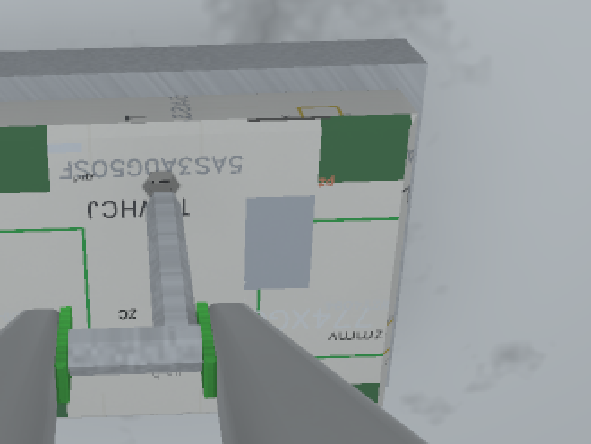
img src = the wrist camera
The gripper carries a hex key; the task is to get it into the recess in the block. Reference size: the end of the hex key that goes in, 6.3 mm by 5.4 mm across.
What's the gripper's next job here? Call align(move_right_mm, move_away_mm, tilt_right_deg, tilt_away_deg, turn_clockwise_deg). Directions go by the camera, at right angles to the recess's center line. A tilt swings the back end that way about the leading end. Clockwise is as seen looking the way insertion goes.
align(0.0, -0.2, 0, 0, 0)
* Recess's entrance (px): [161, 187]
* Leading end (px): [163, 204]
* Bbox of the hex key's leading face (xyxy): [146, 190, 179, 218]
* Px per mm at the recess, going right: 5.5
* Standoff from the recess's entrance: 6.3 mm
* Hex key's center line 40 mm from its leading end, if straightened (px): [177, 341]
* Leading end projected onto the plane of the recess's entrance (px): [161, 188]
